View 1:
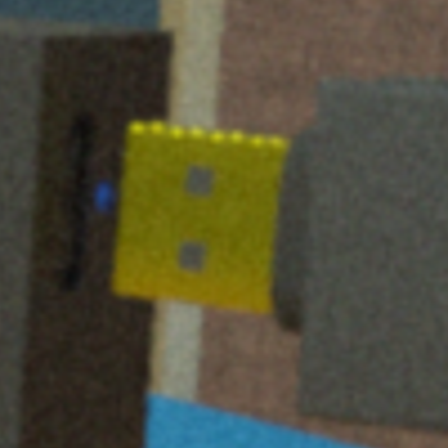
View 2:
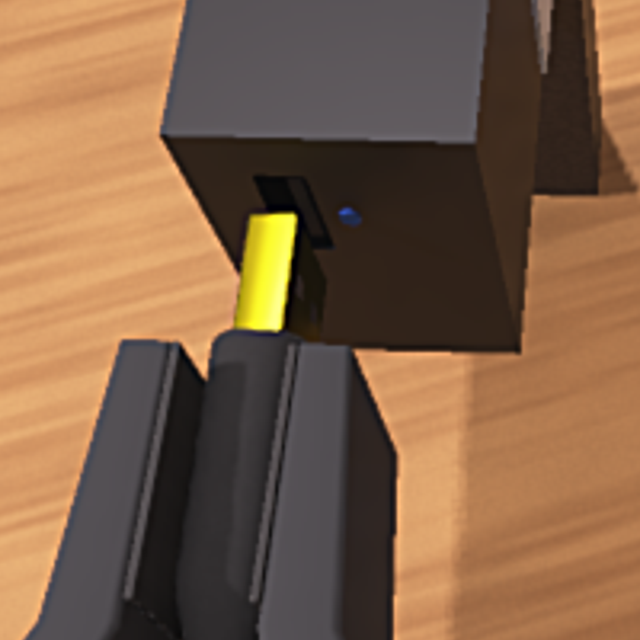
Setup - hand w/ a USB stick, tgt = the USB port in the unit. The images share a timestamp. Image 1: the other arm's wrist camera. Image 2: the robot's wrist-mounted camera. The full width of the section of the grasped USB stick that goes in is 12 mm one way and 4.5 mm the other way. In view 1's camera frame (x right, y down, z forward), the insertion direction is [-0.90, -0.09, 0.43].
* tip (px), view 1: (128, 207)
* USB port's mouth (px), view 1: (77, 202)
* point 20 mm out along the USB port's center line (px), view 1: (352, 228)
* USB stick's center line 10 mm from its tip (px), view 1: (265, 224)
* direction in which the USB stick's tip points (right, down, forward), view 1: [-0.90, -0.12, 0.42]
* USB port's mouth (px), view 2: (295, 214)
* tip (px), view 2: (290, 248)
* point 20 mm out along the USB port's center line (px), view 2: (267, 400)
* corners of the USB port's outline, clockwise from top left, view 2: (250, 174), (305, 176), (336, 250), (286, 249)
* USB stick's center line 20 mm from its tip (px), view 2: (263, 440)
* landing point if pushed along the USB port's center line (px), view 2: (295, 214)
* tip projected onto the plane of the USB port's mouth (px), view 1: (77, 202)

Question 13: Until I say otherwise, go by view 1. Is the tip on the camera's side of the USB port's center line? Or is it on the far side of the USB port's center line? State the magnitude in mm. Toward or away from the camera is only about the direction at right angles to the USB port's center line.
0.0 mm

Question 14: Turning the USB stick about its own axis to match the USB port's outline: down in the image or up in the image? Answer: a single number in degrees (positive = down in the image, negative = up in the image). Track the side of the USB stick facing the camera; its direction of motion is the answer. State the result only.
1
